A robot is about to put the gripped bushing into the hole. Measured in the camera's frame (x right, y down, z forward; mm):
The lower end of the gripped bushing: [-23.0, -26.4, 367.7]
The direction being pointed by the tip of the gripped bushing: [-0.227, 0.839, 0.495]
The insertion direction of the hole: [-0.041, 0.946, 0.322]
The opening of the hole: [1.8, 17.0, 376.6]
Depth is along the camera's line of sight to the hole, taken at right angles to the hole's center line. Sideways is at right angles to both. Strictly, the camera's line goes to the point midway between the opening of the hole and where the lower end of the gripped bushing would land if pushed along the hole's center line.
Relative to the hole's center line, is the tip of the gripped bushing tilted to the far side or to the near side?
Far side
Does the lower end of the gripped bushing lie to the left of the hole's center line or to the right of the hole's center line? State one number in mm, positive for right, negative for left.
-26.4
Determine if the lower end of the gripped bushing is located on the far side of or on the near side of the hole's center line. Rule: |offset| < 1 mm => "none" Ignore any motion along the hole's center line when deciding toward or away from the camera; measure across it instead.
Far side
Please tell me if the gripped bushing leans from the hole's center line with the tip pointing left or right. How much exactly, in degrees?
Left, 11 degrees
